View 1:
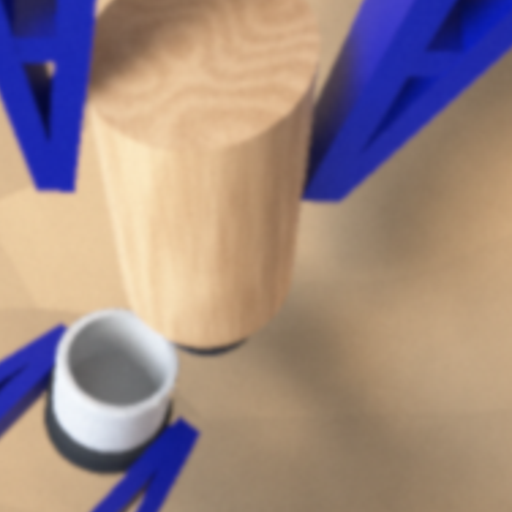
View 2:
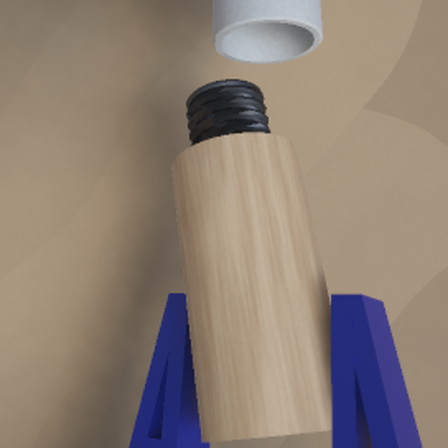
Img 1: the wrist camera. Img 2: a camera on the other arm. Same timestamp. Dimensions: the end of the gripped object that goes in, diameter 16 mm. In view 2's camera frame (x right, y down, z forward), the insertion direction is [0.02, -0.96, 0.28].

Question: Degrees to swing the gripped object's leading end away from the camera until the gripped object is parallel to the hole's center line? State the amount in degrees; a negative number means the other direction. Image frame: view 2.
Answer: -10.3

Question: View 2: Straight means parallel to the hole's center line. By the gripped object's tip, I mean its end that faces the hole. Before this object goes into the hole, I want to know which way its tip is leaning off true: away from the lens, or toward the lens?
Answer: Away from the lens

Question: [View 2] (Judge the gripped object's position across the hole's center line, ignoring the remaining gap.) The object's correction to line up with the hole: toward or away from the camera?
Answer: Toward

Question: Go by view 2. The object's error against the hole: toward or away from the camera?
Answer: Away

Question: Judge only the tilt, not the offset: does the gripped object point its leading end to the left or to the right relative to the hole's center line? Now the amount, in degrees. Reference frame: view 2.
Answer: left, 7.7°

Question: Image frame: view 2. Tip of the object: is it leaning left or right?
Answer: Left.
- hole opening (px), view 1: (118, 359)
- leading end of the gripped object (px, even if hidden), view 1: (208, 313)
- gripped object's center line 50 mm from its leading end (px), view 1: (199, 114)
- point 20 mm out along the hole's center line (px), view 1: (133, 294)
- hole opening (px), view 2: (266, 43)
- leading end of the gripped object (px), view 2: (223, 98)
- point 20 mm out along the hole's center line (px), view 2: (270, 149)
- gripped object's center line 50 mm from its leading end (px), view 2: (267, 363)
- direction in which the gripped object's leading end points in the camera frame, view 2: [-0.09, -0.88, 0.46]
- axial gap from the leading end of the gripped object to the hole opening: 6.1 mm
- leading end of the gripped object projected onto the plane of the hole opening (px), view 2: (223, 70)
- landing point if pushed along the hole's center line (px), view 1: (201, 332)
